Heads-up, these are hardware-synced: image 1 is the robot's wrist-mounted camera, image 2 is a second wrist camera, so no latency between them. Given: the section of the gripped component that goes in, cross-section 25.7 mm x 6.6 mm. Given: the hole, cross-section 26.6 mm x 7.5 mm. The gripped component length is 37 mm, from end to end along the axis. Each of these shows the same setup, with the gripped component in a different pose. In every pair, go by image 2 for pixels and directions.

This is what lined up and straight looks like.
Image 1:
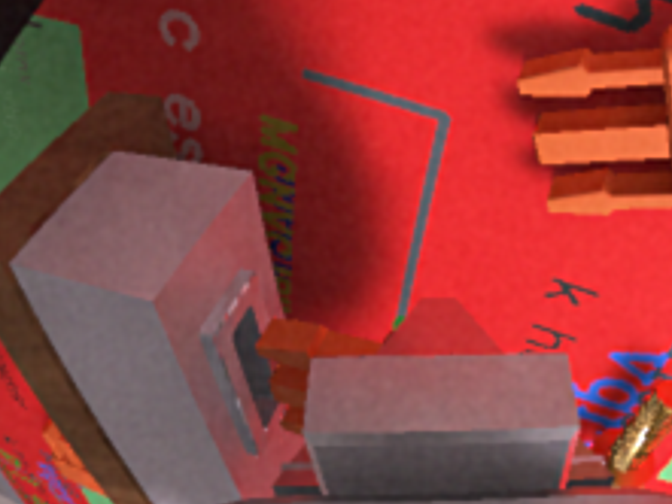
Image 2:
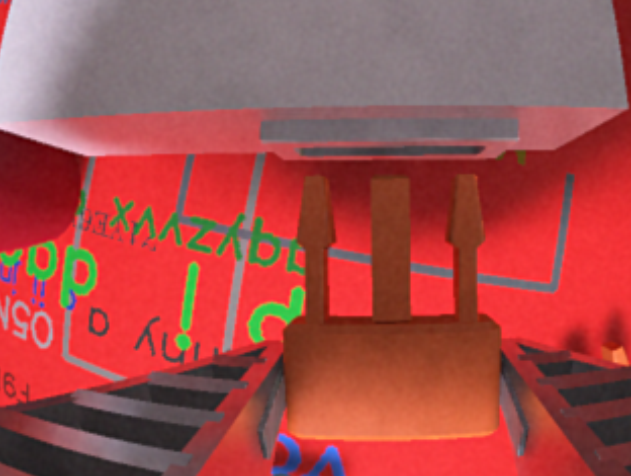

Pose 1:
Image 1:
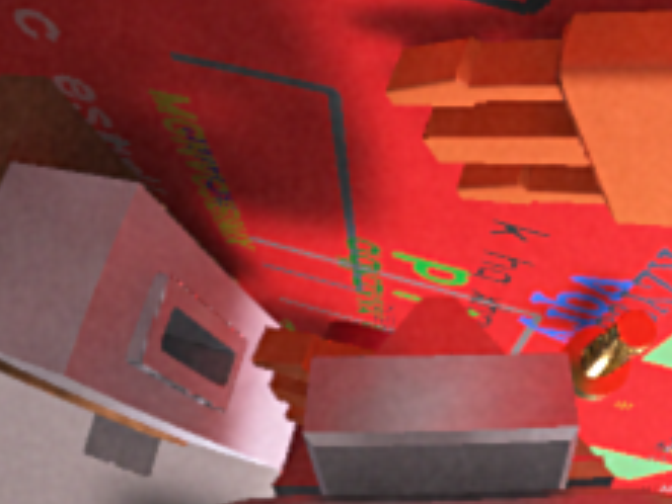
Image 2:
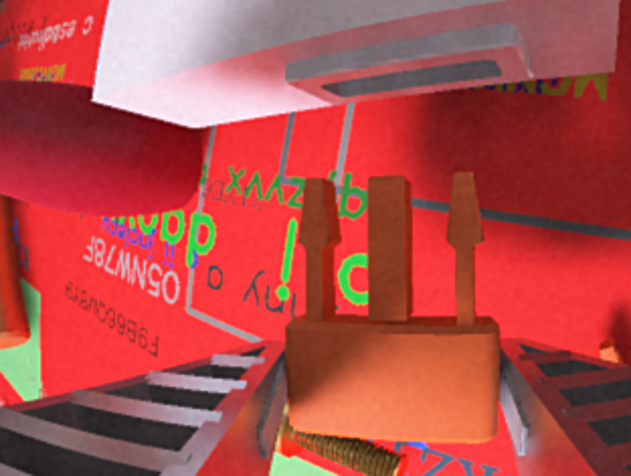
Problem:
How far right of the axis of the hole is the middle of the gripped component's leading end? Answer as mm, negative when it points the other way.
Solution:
-2.8
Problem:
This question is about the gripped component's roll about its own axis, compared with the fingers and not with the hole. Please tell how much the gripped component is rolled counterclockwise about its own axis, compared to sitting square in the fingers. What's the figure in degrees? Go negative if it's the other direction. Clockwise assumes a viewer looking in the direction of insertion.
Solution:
11
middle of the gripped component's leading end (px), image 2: (390, 178)
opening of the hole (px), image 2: (408, 79)
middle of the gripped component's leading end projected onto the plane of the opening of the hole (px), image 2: (389, 81)
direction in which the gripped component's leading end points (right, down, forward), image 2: [-0.01, -0.99, 0.14]

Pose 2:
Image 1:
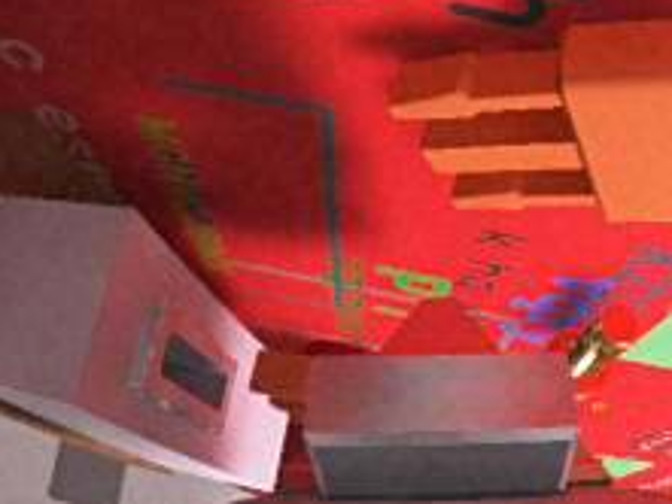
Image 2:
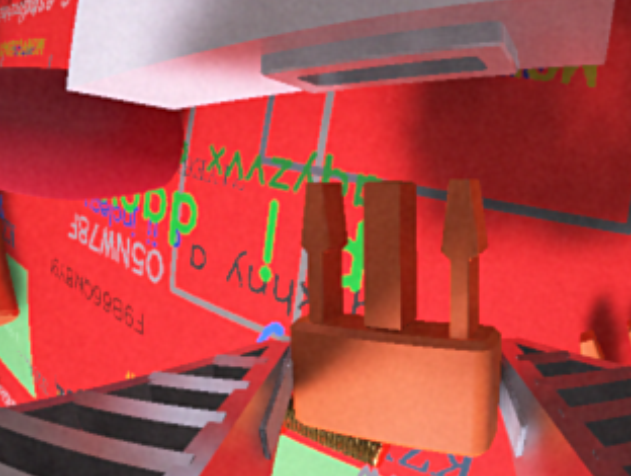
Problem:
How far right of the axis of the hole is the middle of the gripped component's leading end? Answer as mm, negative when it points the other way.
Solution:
0.1
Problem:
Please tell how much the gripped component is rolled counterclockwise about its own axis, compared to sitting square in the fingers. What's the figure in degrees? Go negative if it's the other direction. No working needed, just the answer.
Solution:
23
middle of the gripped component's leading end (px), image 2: (390, 181)
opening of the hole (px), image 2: (389, 72)
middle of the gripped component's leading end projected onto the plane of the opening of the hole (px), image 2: (389, 72)
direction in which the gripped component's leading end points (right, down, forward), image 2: [-0.01, -1.00, 0.06]

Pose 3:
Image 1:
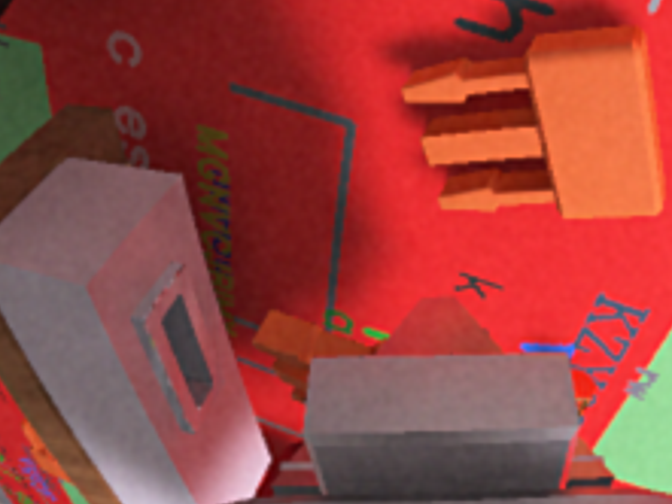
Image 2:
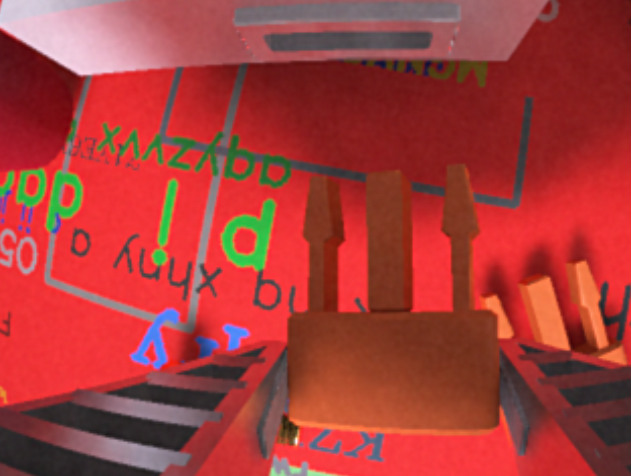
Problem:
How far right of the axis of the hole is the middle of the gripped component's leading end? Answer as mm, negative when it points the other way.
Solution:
6.4
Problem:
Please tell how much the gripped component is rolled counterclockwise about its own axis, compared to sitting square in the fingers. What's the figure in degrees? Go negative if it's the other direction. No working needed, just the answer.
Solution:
14
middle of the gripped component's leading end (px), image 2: (389, 176)
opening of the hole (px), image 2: (348, 41)
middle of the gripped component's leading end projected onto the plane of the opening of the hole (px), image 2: (388, 41)
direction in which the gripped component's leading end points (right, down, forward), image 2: [-0.02, -0.96, 0.29]

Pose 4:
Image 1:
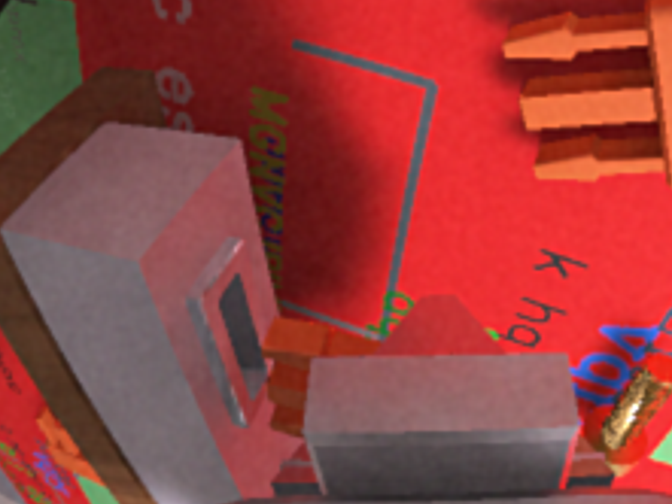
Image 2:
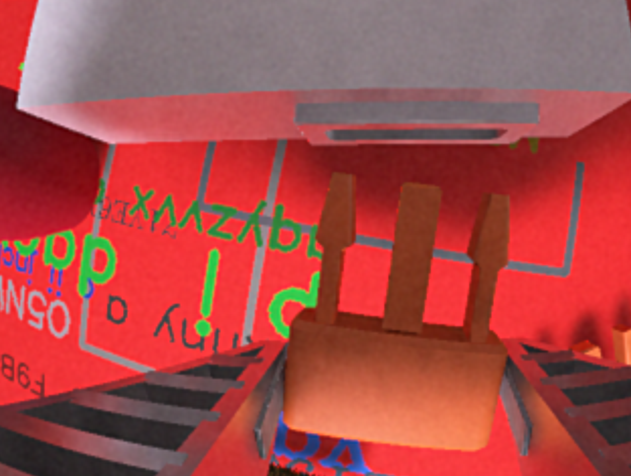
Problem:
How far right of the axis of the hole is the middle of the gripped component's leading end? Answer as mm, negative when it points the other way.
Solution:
0.6
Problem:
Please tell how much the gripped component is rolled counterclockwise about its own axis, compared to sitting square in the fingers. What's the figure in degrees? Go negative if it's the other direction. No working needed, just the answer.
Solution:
0
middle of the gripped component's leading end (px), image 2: (421, 184)
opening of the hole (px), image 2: (416, 134)
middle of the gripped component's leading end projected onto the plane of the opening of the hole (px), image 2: (419, 125)
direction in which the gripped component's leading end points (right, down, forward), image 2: [0.14, -0.99, 0.03]
